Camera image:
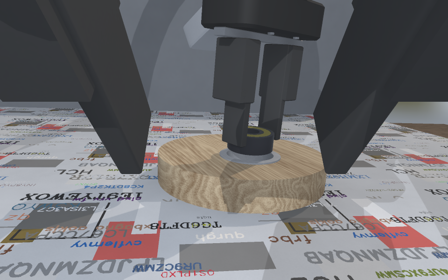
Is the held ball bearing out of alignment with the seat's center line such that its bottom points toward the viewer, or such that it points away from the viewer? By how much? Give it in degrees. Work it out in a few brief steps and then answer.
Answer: If it were straight, the held ball bearing would be seen about 76° from end-on
It's seen about 72° from end-on
Its top leans 76 - 72 = 4° toward the viewer, so its bottom points away from the viewer
So: Away, 4°
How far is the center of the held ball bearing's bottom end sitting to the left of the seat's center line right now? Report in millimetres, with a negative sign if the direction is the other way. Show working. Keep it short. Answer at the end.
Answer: Bottom at [249, 147], seat at [249, 154]
Gap along the axis ≈ 4.2 mm
Pushed straight in, it lands at [249, 152]
Its miss has a component of 0.6 px to the left
Scale that way ≈ 1.1 px/mm
Offset = 0.6 / 1.1 = 0.5 mm
So: 0.5
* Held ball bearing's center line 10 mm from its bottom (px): [250, 137]
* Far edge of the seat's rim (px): [250, 148]
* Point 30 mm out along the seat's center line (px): [252, 121]
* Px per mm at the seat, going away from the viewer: 0.3
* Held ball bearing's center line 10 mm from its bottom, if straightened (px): [250, 137]
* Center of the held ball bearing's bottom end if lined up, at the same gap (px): [250, 149]
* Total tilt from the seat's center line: 4°
